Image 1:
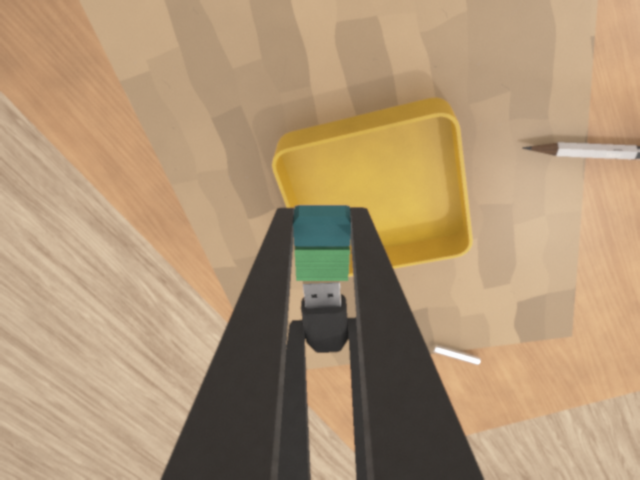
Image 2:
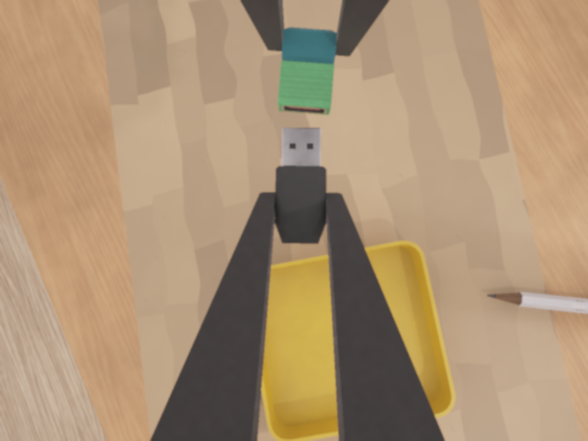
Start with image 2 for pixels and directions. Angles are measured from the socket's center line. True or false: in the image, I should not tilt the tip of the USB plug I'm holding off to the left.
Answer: True

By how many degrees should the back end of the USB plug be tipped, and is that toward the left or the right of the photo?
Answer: 4.0°, toward the left.

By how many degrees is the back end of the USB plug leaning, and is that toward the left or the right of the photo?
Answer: 4.0°, toward the right.

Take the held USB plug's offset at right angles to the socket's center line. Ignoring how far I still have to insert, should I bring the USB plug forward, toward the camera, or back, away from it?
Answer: I should bring it forward.
